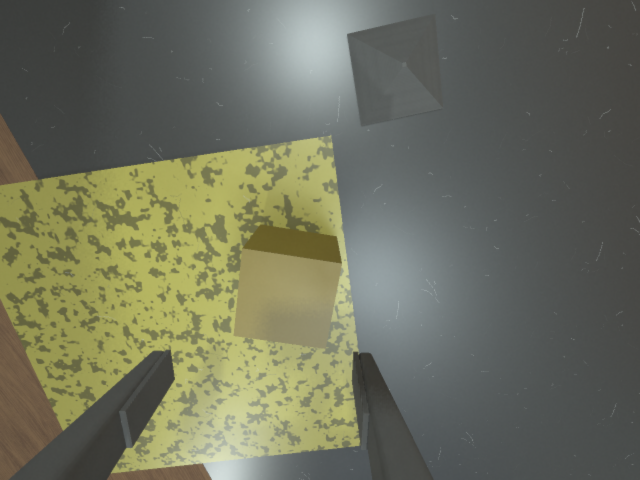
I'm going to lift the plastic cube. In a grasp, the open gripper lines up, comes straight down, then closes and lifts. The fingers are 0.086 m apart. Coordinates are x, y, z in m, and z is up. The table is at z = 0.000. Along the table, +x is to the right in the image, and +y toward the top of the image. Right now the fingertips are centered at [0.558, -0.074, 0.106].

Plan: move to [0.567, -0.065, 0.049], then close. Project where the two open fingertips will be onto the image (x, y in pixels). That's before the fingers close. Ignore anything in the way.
[223, 294] and [357, 295]

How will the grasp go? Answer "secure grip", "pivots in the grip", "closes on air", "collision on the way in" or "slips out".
secure grip

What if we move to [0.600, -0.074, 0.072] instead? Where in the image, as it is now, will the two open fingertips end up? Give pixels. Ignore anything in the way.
[271, 325] and [418, 326]

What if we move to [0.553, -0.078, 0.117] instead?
[151, 387] and [342, 389]

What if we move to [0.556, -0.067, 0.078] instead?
[189, 320] and [343, 322]

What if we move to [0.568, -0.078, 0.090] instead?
[205, 350] and [367, 351]
